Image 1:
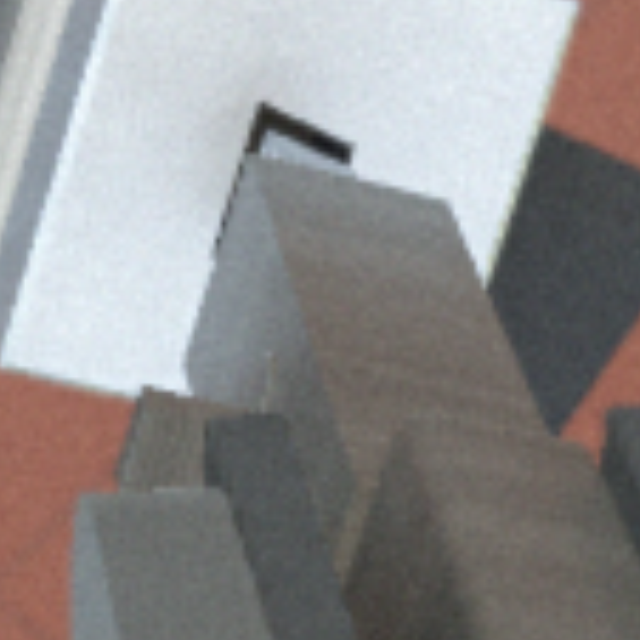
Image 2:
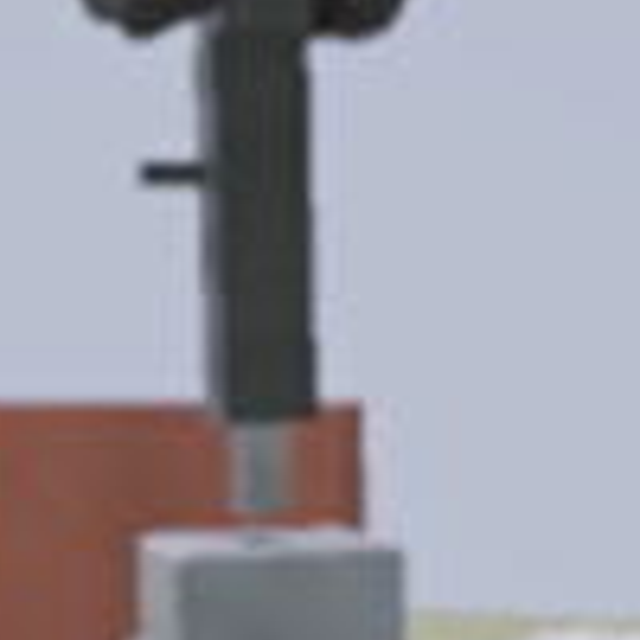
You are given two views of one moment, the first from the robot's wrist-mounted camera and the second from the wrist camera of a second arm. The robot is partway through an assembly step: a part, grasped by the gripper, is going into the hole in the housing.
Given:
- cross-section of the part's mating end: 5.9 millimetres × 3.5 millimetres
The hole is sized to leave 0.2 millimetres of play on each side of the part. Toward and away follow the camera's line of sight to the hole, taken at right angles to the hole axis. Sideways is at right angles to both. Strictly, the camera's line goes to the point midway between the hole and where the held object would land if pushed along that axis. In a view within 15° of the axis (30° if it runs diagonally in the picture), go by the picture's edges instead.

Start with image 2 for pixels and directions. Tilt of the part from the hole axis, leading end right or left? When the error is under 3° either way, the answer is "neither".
neither
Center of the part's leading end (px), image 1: (290, 211)
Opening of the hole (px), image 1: (285, 192)
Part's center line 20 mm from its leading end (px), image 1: (367, 439)
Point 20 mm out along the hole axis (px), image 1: (364, 412)
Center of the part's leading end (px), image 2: (263, 514)
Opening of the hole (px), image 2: (265, 539)
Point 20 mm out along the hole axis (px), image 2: (258, 268)
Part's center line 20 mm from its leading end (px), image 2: (255, 241)
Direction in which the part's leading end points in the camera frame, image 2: [0.03, 0.99, 0.16]
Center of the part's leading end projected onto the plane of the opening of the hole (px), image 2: (264, 539)
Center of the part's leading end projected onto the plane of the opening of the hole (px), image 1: (283, 192)

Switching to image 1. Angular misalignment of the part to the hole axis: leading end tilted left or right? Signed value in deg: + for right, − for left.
0.3

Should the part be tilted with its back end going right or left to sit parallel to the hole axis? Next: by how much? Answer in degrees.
0.3° right
